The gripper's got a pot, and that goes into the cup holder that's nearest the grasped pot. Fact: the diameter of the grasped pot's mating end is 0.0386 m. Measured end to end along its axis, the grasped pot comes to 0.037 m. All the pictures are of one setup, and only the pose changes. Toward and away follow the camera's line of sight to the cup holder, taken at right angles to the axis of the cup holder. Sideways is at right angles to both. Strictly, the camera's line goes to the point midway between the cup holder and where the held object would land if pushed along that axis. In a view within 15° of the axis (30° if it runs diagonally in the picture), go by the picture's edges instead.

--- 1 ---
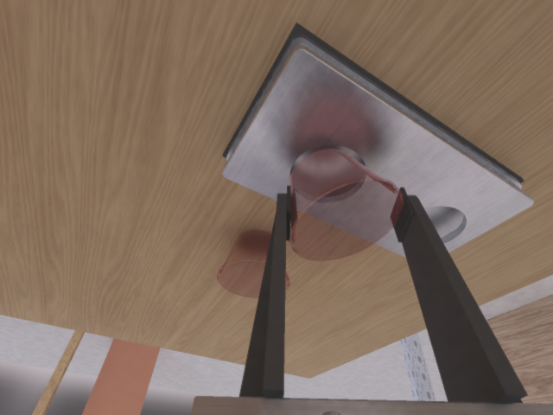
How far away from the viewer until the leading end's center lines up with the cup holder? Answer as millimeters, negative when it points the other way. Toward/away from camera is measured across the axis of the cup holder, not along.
5
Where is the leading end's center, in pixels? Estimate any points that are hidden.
x=321, y=177

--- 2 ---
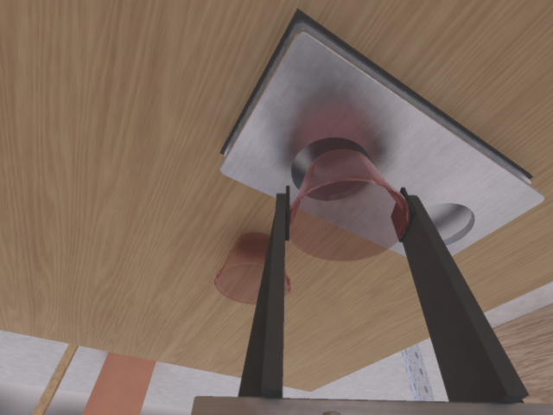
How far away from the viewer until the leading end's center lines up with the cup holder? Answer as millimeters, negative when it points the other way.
-5
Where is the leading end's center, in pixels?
x=339, y=177

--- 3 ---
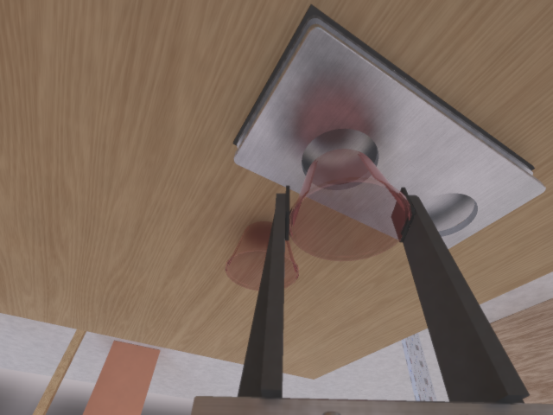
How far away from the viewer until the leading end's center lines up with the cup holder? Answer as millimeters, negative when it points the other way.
-2
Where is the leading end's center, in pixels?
x=340, y=176

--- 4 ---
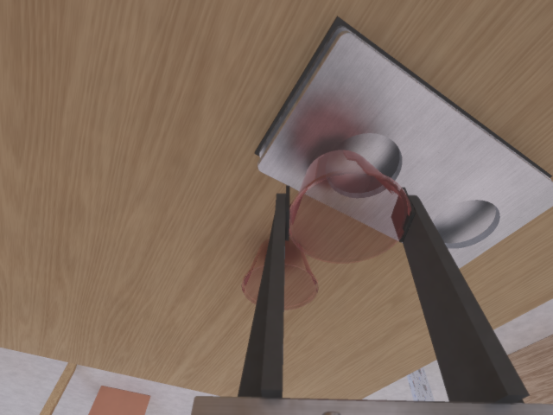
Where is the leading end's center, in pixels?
x=338, y=179

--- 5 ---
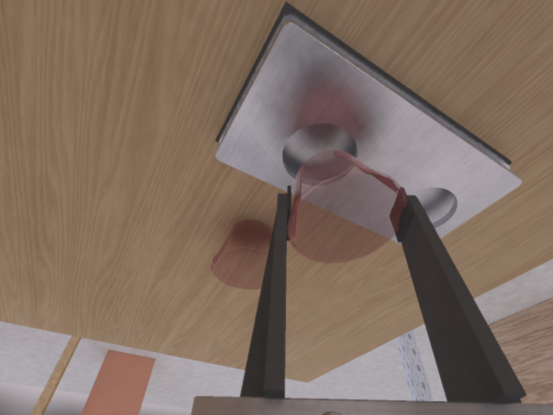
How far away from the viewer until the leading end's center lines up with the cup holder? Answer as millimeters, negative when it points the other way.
-6
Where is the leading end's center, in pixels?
x=328, y=179

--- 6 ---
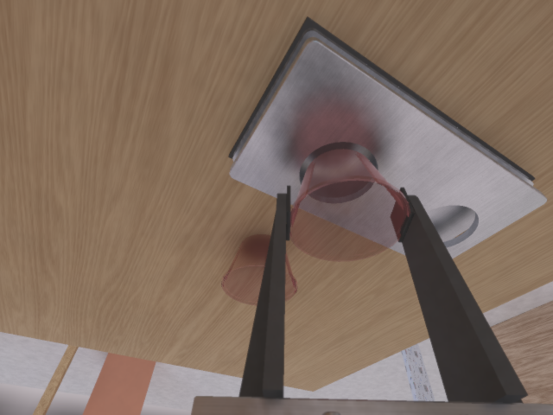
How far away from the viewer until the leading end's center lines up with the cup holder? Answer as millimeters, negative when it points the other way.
0
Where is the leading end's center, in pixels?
x=338, y=177

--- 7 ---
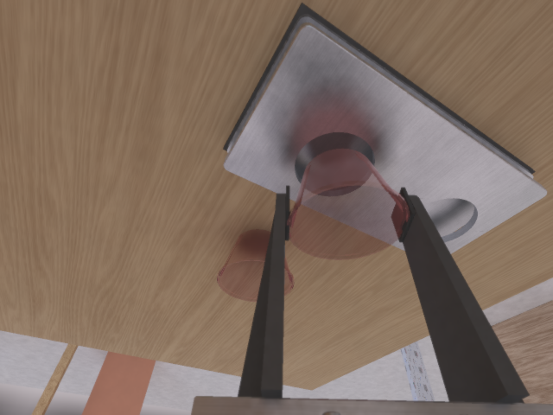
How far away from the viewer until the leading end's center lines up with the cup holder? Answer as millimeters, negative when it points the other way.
-5
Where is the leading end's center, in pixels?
x=337, y=175

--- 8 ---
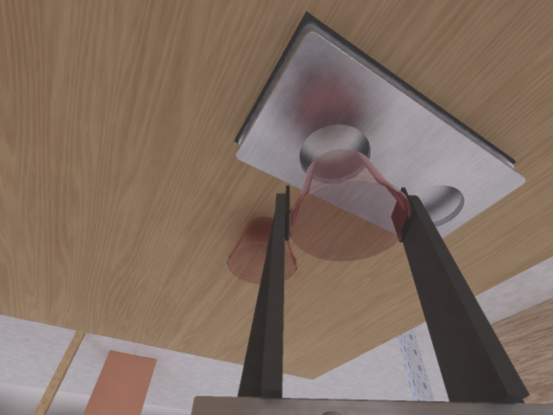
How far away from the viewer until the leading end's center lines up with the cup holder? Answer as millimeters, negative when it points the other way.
2
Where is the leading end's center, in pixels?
x=339, y=177
